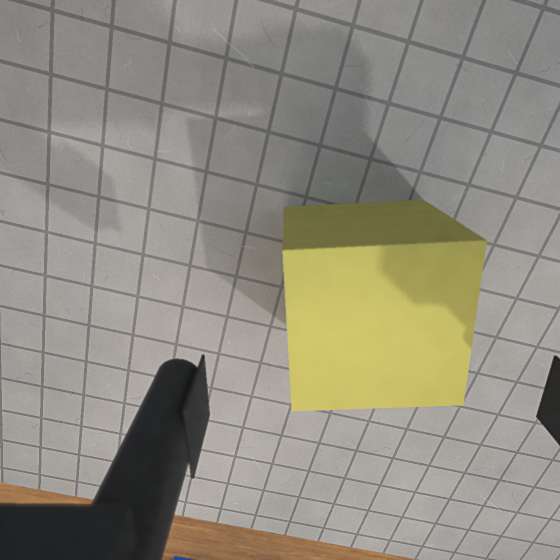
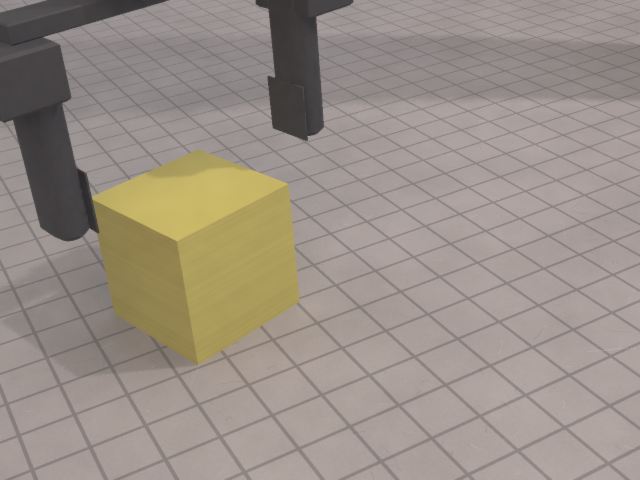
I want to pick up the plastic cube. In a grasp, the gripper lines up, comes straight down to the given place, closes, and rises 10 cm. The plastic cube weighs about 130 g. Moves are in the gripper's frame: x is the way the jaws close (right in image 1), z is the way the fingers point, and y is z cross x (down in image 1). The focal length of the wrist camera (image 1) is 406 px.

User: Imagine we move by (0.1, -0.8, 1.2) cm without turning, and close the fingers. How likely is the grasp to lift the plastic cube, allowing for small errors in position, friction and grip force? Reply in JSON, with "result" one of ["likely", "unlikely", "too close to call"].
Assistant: {"result": "too close to call"}

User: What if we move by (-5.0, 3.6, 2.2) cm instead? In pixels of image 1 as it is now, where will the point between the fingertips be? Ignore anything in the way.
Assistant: (210, 431)
